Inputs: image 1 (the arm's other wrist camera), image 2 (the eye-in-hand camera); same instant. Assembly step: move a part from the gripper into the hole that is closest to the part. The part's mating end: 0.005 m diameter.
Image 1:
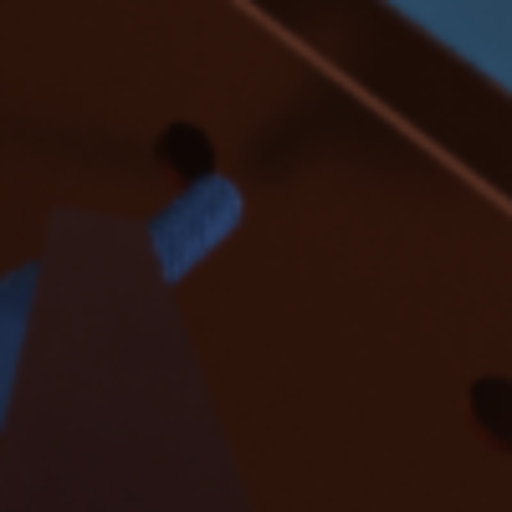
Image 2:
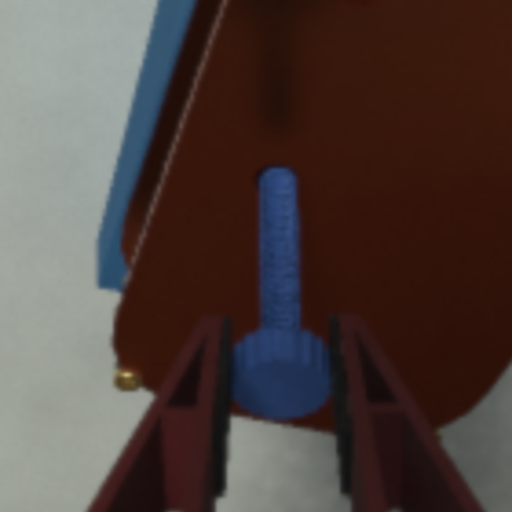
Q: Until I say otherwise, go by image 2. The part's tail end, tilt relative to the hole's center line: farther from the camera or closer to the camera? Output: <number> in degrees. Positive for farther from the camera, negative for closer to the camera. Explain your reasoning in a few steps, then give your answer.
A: If it were straight, the part would be seen about 43° from end-on
It's seen about 43° from end-on
Its tail end leans 43 - 43 = 0°
So: 0
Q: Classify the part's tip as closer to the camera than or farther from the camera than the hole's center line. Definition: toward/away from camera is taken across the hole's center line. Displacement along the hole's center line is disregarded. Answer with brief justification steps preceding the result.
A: Image 2: leading end at x=278, y=179, hole at x=276, y=180
Image 1: leading end at x=216, y=202, hole at x=184, y=156
Let g be the gap along the axis, d the offset away from image 2's camera, and s the offset to the right in image 2
s ≈ 0.2 mm
In image 2 it looks -0.1 mm out along the axis: 0.69 g + 0.73 d = -0.1
In image 1 it looks 4.8 mm across the axis (down is positive): -0.79 d + 0.61 s = 4.8
Solving: g = 6.1 mm, d = -5.9 mm
So: Closer
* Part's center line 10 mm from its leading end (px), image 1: x=172, y=241
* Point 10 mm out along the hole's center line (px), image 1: x=141, y=190
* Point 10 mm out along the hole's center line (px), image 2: x=277, y=230
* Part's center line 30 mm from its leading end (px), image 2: x=280, y=349
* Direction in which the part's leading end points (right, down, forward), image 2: [0.00, -0.78, 0.63]
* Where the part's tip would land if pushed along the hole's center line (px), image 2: x=277, y=149
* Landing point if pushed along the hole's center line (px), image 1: x=240, y=181
